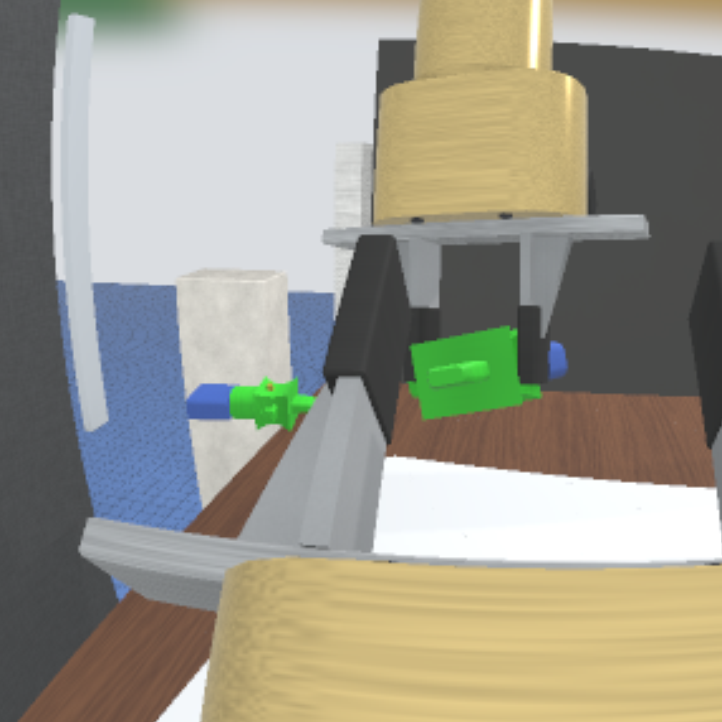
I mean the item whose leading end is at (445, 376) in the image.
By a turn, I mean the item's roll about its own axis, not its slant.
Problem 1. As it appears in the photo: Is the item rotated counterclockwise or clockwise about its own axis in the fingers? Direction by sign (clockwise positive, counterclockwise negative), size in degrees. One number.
-10.8
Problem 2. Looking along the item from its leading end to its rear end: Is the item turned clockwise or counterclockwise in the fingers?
Counterclockwise
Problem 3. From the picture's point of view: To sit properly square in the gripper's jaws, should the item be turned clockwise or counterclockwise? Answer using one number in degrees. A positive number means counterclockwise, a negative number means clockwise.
-10.8
